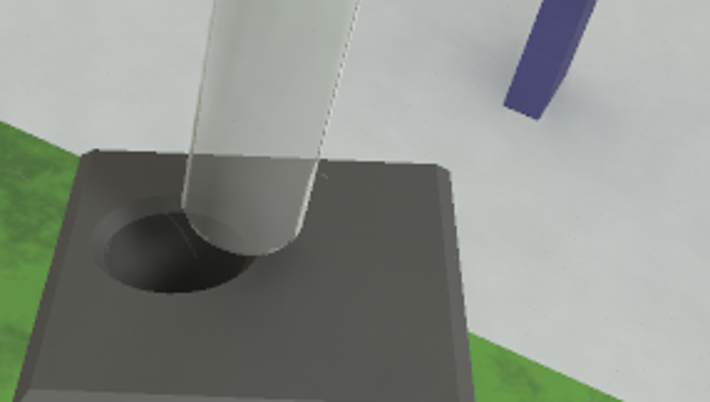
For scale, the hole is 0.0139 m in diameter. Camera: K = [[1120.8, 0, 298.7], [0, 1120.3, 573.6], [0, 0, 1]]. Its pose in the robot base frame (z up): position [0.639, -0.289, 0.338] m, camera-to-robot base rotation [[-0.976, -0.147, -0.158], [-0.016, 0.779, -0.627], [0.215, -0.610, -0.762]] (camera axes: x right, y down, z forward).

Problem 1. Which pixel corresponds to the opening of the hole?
(175, 241)
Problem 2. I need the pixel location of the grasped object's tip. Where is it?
(241, 218)
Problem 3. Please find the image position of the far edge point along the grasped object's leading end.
(239, 183)
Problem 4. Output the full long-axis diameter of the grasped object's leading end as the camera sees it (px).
110 px
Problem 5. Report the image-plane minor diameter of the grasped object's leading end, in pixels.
69 px
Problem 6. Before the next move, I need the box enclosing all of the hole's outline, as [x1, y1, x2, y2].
[103, 201, 246, 285]
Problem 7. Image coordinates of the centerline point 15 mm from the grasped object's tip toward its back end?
(270, 74)
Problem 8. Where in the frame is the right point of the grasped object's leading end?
(294, 224)
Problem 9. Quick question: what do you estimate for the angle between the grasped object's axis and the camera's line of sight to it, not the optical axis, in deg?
52.2°
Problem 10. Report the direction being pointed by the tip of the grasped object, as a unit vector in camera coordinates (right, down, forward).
[-0.21, 0.55, 0.81]
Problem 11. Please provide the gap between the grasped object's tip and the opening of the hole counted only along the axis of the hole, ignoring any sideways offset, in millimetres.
2.7 mm
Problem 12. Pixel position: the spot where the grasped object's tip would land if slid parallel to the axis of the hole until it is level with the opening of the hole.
(241, 242)
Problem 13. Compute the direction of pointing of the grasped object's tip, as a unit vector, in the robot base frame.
[-0.01, -0.08, -1.00]
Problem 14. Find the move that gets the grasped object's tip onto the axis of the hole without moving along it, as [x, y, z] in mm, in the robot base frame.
[6.3, 0.2, -1.2]
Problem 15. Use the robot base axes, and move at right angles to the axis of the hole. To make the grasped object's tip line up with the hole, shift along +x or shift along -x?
+x
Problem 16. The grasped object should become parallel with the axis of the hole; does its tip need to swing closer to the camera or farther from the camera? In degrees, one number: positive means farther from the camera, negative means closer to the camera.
-5.8
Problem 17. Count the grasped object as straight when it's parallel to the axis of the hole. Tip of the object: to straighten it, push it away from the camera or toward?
Toward
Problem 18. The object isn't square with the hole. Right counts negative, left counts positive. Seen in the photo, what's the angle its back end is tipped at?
-9.8°
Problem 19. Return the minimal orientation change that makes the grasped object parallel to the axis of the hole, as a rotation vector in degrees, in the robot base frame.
[5, 10, -1]
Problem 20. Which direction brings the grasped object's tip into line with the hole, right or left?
left
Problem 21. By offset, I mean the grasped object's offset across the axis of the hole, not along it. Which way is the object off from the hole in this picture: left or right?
right
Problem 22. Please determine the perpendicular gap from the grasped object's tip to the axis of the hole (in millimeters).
6.4 mm
